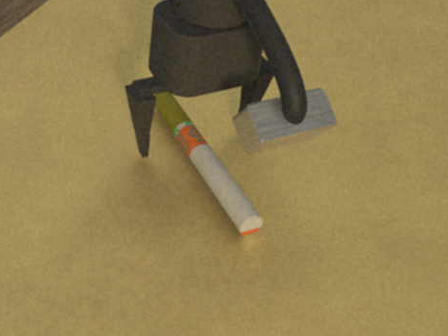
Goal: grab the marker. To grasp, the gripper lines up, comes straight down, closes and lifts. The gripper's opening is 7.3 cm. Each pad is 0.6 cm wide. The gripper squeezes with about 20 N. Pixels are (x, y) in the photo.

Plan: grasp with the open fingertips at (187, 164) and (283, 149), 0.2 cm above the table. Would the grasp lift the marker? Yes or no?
Yes
